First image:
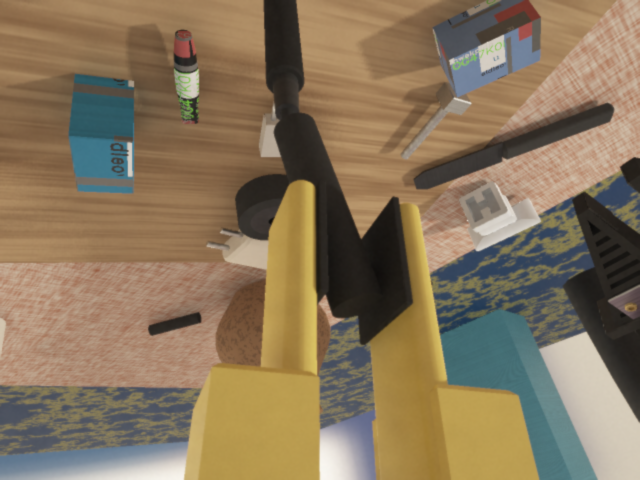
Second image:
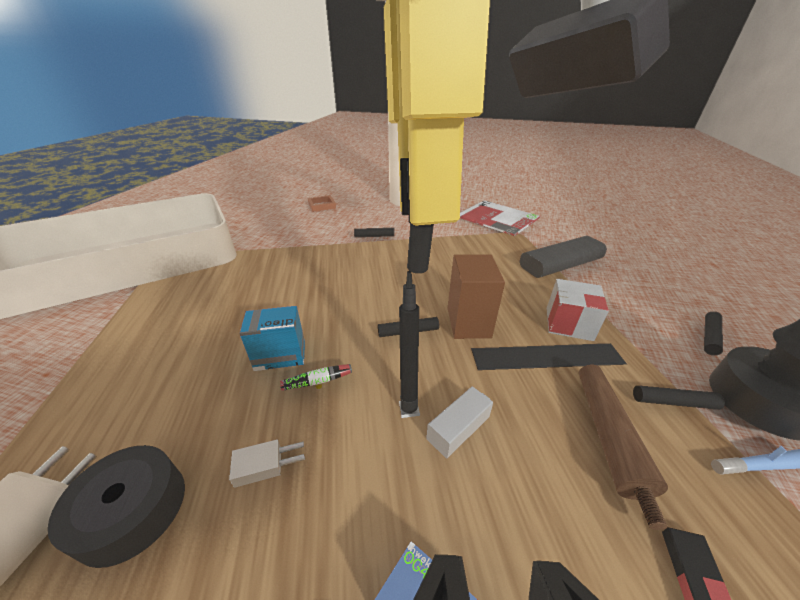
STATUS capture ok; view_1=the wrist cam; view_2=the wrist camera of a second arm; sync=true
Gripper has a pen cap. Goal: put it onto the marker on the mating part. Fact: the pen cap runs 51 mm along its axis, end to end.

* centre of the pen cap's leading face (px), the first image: (294, 128)
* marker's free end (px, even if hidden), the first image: (288, 135)
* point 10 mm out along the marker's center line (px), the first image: (290, 162)
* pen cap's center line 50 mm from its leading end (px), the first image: (356, 302)
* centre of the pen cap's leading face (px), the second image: (417, 267)
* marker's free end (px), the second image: (409, 271)
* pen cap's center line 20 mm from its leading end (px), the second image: (421, 233)
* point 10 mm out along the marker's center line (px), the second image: (409, 253)
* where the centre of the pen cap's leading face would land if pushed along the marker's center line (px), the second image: (417, 271)
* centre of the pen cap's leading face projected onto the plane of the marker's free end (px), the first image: (294, 123)

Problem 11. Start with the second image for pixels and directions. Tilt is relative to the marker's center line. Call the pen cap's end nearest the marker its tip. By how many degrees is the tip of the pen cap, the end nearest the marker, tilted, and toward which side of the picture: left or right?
4° to the left

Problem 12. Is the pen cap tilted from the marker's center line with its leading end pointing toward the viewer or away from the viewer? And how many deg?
away, 11 deg

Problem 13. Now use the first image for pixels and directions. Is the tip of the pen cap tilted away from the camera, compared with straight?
No

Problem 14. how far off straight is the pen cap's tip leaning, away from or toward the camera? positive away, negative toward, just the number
-2°
